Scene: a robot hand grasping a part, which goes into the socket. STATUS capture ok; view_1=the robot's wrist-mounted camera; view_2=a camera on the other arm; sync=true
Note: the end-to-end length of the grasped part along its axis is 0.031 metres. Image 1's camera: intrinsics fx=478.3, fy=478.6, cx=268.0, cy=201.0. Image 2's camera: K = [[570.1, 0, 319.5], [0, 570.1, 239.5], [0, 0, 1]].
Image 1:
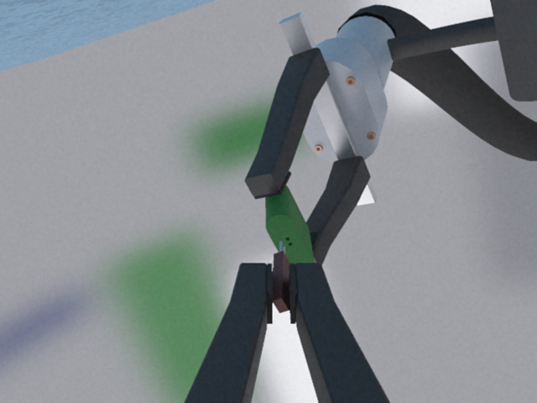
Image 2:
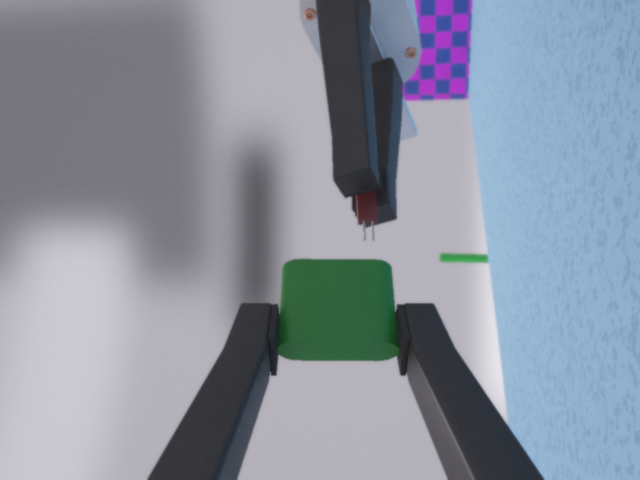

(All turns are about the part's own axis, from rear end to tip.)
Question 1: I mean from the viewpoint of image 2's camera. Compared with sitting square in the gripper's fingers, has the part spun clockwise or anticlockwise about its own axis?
Clockwise

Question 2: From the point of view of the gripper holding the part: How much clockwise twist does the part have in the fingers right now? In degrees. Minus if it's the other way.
-25.2

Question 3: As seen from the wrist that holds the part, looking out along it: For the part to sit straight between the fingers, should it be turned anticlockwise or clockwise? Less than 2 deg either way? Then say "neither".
Clockwise
